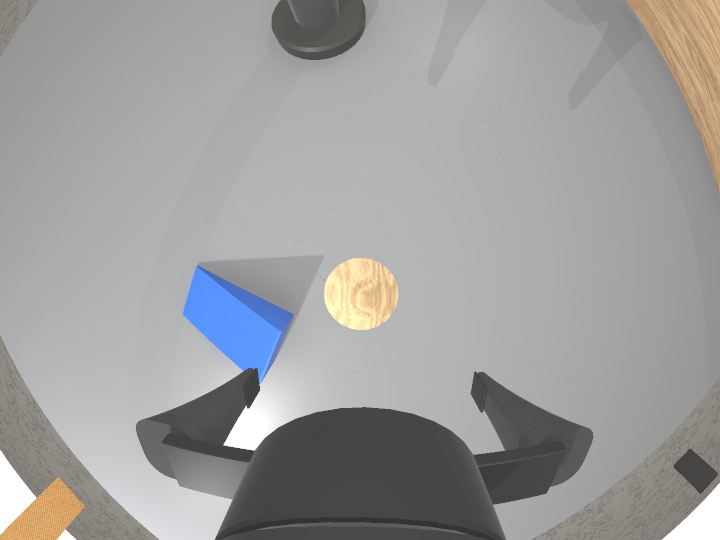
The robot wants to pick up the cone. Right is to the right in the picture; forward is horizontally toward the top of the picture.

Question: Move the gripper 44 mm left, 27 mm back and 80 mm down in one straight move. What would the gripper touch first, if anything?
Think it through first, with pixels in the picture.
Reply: Path of the gripper's tip: (365, 385) to (309, 360)
Height above the table: 144 mm to 64 mm
Nothing is in the way.
Answer: Nothing

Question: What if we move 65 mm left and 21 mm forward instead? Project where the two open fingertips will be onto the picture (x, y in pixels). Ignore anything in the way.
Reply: (151, 333) and (344, 348)

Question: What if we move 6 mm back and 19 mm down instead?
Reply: (270, 371) and (461, 375)

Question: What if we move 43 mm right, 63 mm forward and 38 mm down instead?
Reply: (344, 249) and (526, 253)

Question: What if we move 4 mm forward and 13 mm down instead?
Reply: (265, 361) and (466, 364)

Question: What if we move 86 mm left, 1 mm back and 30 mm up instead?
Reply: (103, 384) and (292, 419)

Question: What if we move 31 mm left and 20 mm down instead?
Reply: (221, 358) and (409, 368)

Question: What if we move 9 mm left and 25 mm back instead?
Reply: (250, 415) and (450, 422)
